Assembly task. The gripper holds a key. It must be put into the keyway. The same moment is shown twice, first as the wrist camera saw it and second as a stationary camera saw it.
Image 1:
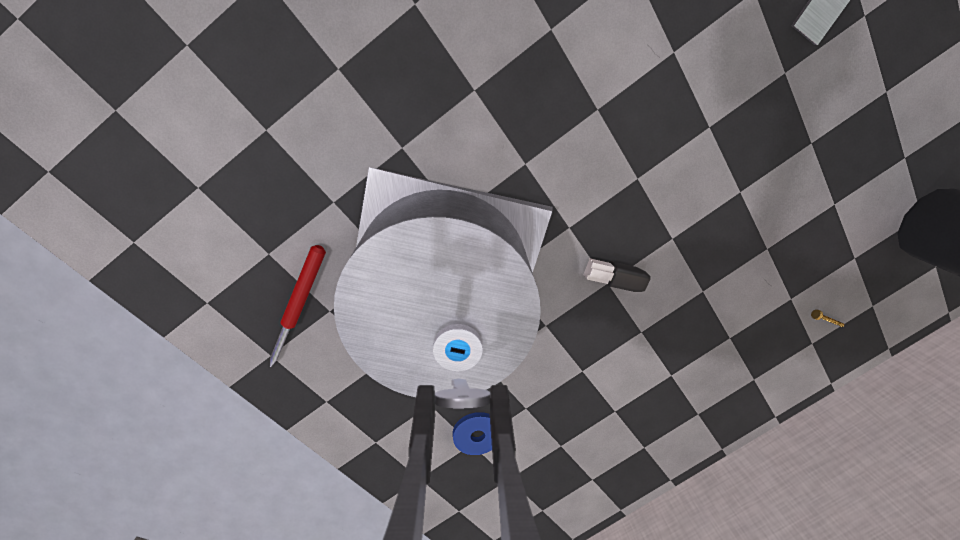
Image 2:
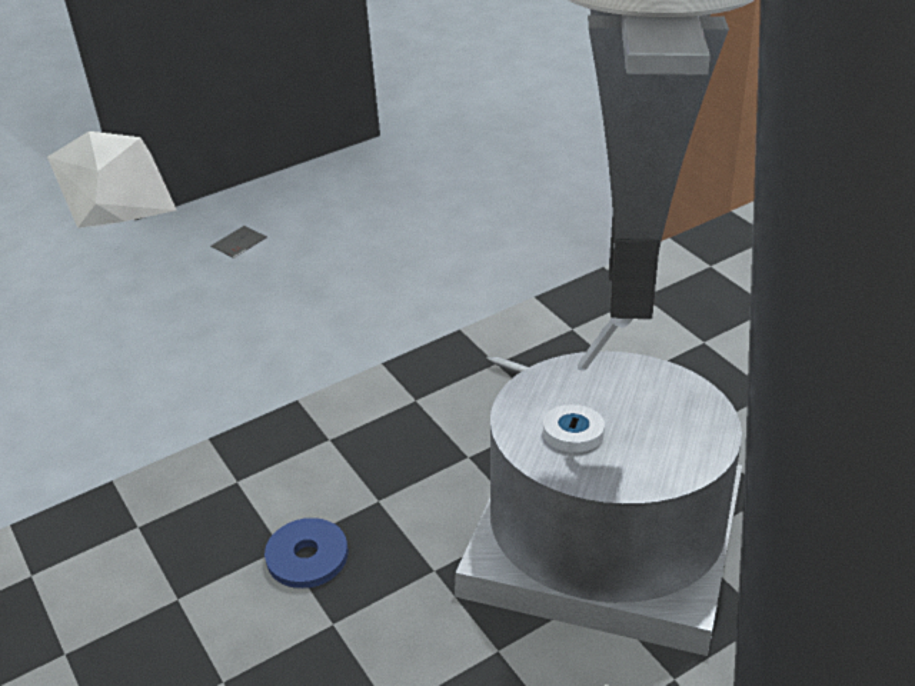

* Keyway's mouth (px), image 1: (457, 350)
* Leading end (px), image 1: (457, 381)
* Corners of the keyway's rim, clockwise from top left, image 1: (451, 346), (465, 349), (464, 354), (449, 351)
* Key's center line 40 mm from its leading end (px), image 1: (463, 399)
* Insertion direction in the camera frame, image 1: [-0.03, -0.39, 0.92]
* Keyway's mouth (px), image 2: (573, 423)
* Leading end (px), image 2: (580, 368)
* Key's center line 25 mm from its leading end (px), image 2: (612, 323)
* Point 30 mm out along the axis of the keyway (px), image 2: (577, 361)
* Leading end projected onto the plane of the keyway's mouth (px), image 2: (576, 423)
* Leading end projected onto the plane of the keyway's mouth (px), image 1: (458, 348)
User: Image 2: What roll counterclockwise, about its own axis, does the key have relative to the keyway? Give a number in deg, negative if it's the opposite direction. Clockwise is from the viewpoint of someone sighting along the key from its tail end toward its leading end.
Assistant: 13
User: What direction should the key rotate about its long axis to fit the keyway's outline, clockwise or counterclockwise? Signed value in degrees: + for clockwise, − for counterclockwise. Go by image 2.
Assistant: 13
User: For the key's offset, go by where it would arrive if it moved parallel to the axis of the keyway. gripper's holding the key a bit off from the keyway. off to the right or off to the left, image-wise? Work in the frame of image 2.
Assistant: to the right
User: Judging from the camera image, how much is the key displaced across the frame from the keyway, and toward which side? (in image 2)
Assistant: 1.2 mm toward the right
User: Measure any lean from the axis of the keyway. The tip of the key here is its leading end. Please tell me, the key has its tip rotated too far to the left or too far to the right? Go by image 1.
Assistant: Too far to the left.
